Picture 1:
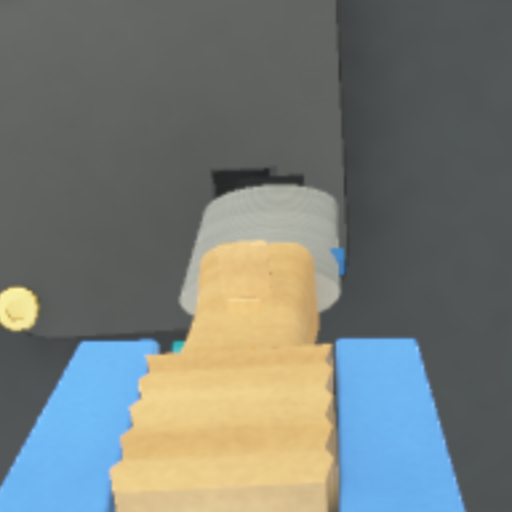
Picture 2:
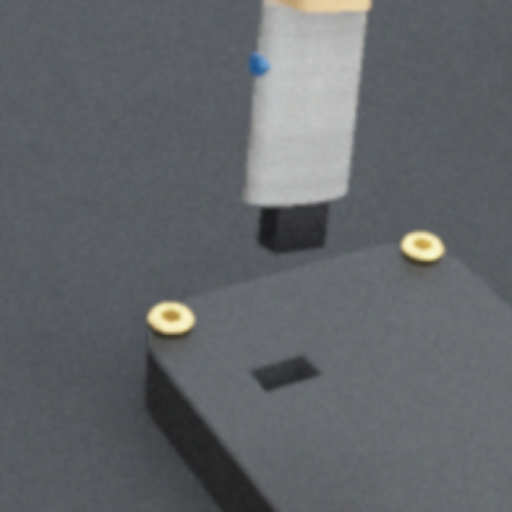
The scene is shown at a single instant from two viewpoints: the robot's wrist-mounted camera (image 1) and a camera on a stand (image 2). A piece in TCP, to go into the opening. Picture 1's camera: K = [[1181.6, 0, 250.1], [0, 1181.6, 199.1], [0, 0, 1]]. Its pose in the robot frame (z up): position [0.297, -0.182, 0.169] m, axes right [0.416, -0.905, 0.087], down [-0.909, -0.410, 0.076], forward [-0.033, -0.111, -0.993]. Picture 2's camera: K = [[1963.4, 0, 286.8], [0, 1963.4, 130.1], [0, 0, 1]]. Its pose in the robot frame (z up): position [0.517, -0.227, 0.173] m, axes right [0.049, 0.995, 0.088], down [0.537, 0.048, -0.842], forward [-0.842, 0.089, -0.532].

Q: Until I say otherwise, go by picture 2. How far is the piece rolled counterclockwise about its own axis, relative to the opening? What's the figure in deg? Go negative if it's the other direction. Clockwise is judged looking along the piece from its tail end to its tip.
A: +3
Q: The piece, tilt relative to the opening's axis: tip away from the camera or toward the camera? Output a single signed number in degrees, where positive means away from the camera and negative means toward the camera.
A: -17
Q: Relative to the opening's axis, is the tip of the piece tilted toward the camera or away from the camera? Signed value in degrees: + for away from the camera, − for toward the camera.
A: -17
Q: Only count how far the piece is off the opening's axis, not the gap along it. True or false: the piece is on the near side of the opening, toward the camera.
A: True
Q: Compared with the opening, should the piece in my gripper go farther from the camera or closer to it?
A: It should go farther from the camera.
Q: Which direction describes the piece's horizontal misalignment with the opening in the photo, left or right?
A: Left
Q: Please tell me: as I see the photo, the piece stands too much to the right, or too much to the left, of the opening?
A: Too much to the left
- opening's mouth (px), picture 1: (244, 186)
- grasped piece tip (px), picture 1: (272, 191)
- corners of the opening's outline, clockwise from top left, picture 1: (213, 171), (274, 168), (276, 201), (215, 205)
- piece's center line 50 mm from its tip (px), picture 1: (251, 358)
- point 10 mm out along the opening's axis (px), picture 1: (250, 191)
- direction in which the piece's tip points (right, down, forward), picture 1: [0.06, -0.32, 0.95]
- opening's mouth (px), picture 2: (284, 371)
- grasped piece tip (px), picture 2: (290, 246)
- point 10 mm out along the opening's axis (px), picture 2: (290, 318)
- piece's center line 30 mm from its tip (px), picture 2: (311, 39)
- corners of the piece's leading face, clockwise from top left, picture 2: (258, 244), (305, 238), (323, 247), (275, 254)
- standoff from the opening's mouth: 23.9 mm
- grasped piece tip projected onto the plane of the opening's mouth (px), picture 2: (276, 378)
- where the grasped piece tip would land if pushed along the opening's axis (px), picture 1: (256, 180)
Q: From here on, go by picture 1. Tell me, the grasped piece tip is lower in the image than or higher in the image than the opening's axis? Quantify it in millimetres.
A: higher, 0.9 mm
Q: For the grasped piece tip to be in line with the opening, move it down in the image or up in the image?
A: down
